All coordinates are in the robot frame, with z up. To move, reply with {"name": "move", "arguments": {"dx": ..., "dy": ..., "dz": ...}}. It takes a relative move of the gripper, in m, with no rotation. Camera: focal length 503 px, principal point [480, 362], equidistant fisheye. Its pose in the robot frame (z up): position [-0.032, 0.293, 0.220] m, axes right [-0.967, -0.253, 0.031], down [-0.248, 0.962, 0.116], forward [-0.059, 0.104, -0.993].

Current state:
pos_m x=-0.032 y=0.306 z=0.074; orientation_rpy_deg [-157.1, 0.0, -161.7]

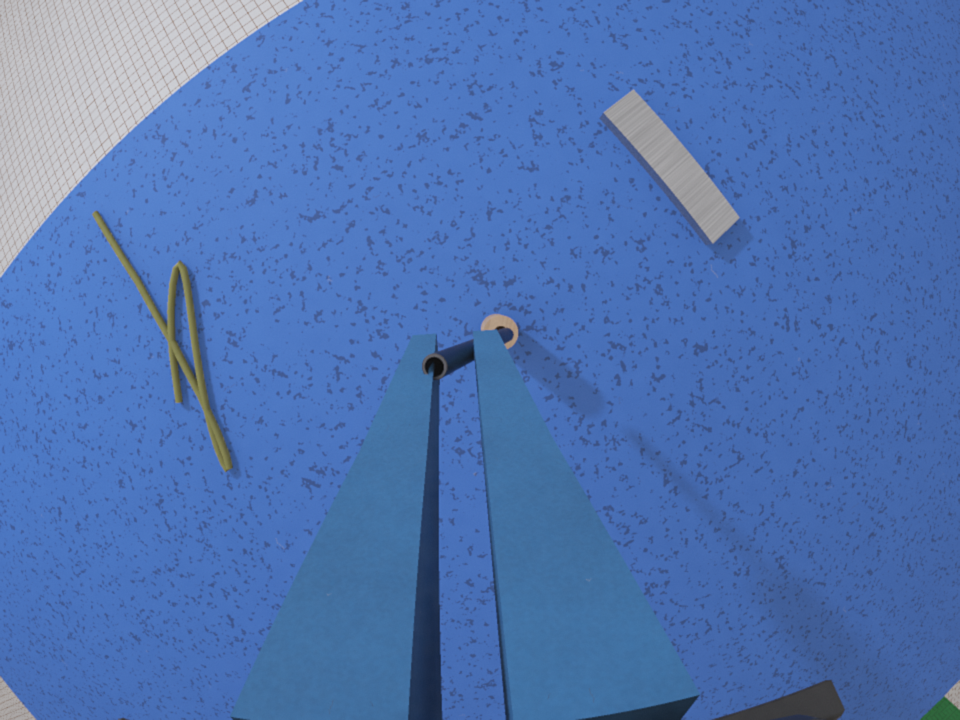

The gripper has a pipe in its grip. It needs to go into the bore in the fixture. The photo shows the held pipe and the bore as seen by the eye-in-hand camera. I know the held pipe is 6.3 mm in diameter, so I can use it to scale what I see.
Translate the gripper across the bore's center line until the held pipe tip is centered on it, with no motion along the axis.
{"name": "move", "arguments": {"dx": 0.001, "dy": 0.000, "dz": 0.000}}

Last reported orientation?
[-157.1, 0.0, -161.7]
